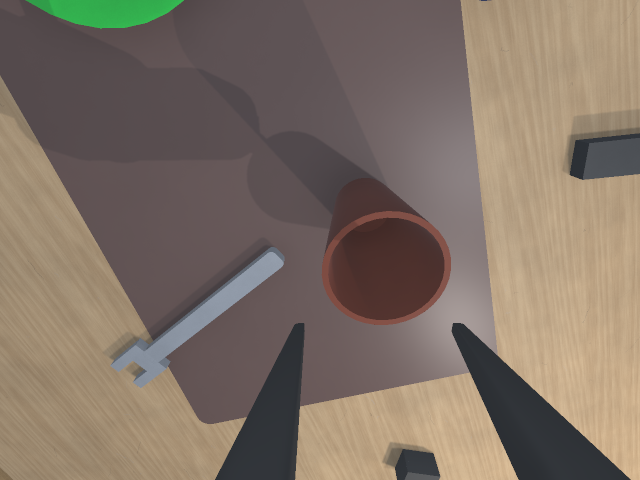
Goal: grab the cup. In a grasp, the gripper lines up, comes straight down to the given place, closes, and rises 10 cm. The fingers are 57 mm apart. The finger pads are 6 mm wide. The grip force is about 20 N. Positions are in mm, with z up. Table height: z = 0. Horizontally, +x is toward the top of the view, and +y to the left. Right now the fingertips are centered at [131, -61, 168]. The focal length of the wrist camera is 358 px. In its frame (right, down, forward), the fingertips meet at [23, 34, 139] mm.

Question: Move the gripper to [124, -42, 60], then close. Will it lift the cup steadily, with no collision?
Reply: Yes.

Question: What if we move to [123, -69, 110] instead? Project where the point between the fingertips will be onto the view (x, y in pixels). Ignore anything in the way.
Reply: [376, 273]

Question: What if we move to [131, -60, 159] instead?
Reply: [372, 314]
